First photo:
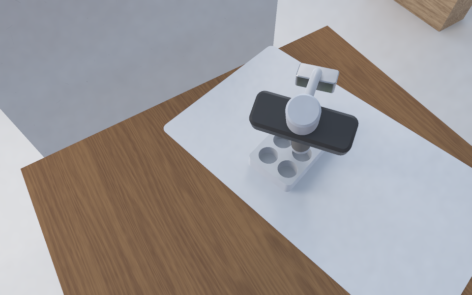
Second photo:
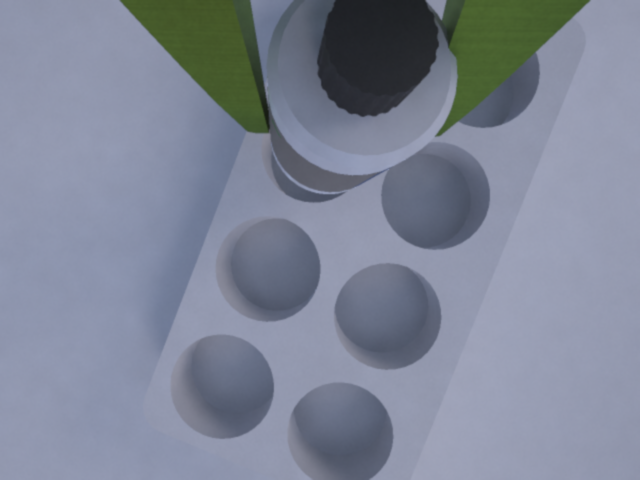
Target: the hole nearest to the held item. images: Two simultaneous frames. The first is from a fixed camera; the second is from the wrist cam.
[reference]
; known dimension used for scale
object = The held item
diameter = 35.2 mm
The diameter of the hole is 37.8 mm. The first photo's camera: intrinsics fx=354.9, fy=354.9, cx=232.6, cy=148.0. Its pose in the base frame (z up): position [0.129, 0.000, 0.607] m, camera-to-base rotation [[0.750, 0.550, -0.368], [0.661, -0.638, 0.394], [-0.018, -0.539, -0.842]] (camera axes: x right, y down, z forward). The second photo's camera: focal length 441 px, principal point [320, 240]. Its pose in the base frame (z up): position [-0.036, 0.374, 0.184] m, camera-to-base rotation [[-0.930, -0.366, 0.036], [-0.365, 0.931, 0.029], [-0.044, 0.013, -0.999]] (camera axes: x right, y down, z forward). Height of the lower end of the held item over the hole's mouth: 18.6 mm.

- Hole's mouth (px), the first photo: [302, 153]
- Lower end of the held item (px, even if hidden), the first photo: [300, 147]
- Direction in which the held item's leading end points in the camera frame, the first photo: [0.15, 0.58, 0.80]
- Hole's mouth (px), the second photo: [314, 149]
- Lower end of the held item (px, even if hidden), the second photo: [327, 138]
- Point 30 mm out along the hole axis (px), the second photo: [308, 129]
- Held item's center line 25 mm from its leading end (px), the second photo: [338, 117]
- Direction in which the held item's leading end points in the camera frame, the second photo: [-0.10, -0.02, 0.99]
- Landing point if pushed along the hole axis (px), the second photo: [328, 149]
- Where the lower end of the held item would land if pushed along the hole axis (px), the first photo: [299, 152]
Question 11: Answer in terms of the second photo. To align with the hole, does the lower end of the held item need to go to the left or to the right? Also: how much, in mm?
5 mm left
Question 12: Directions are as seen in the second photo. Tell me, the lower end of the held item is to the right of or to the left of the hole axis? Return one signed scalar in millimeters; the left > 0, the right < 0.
-5
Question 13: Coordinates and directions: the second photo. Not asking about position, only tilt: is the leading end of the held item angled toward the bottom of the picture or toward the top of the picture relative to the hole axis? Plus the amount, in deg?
0 deg
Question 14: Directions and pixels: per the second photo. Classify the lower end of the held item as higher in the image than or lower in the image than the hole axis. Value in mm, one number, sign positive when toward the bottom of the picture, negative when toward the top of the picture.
0
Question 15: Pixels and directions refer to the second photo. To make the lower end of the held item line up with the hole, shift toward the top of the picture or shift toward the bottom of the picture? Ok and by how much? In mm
0 mm
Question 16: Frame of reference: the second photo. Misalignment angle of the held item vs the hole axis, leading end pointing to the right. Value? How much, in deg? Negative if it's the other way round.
-8
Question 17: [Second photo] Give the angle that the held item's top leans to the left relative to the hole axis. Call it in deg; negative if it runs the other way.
-8
